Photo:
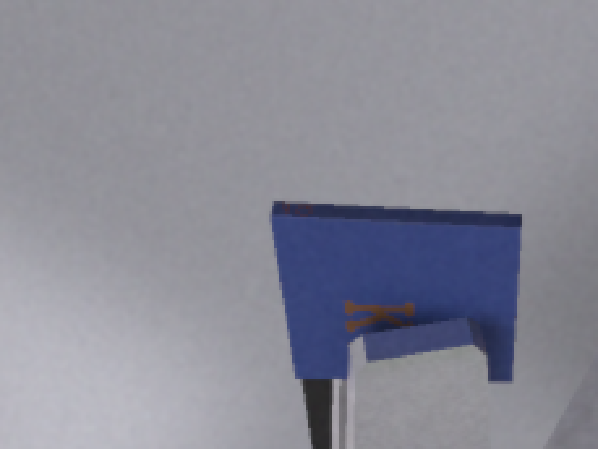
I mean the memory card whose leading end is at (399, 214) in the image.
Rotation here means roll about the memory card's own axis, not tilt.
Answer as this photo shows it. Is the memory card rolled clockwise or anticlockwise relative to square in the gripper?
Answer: Clockwise

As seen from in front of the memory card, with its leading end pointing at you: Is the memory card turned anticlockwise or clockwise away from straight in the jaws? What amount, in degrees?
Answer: 14° clockwise

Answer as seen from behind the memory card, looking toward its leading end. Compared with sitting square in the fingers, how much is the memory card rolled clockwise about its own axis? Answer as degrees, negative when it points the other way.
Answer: -14

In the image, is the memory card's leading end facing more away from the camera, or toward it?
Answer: Toward
